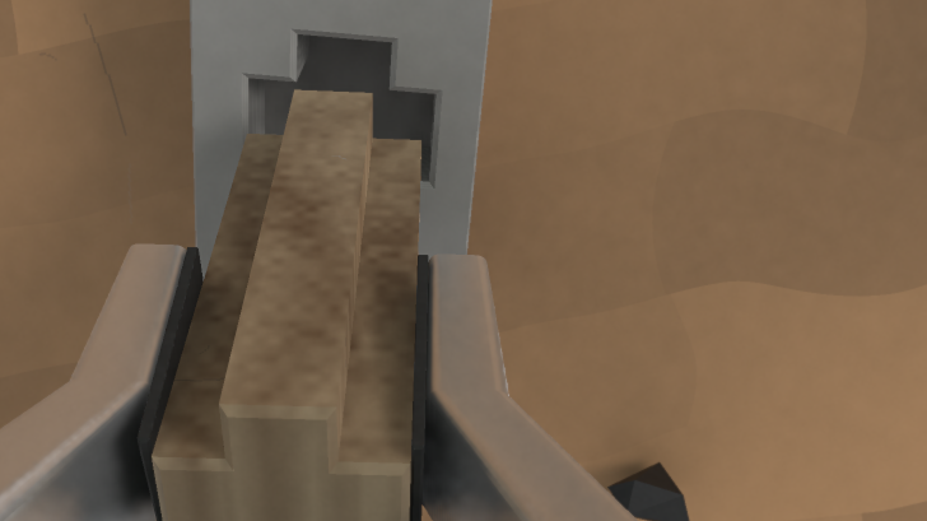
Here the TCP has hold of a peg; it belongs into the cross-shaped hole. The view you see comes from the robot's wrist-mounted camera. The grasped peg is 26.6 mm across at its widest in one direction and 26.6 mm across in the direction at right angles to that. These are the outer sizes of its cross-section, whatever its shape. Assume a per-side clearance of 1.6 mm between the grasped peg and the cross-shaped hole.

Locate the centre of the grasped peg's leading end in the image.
(335, 167)

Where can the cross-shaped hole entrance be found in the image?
(340, 132)

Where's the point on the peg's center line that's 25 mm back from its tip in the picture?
(322, 256)

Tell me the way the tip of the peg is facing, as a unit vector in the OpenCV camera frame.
[-0.01, -0.62, 0.78]

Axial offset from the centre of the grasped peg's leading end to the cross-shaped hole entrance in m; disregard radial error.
0.0074 m

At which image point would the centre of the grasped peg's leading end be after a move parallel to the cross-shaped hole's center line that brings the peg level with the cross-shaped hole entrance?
(339, 152)

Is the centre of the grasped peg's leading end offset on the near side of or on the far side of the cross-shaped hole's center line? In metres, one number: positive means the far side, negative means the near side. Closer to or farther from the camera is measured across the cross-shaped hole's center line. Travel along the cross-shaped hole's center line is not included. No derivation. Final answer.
0.0032

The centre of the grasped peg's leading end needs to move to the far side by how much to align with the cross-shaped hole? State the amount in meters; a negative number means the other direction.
-0.0032

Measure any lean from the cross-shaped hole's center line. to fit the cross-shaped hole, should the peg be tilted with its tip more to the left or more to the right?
right

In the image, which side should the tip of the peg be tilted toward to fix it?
Right

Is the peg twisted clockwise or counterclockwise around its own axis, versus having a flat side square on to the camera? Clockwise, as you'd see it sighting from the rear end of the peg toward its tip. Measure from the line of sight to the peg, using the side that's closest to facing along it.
counterclockwise

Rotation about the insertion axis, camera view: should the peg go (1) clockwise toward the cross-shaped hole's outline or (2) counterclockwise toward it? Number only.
1

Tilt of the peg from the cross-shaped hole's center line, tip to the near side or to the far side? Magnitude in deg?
10.1 degrees to the near side
